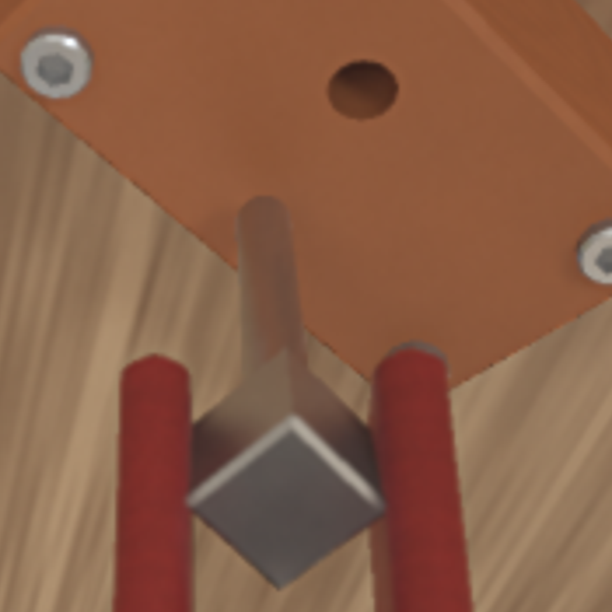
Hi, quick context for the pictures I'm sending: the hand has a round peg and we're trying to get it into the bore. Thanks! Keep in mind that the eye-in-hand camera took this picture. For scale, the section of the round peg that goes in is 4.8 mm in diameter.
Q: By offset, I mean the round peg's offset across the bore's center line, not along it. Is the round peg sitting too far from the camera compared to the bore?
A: Yes
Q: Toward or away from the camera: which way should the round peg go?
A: Toward the camera
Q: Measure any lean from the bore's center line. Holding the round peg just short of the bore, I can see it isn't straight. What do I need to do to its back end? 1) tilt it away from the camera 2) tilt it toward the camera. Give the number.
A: 1
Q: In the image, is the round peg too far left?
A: Yes
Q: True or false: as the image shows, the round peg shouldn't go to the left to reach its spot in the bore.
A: True
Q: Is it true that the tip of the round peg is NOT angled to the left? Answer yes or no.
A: no
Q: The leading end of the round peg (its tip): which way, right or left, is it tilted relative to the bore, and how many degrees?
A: Left, 5°
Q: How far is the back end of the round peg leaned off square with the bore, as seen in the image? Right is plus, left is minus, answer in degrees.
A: 5°
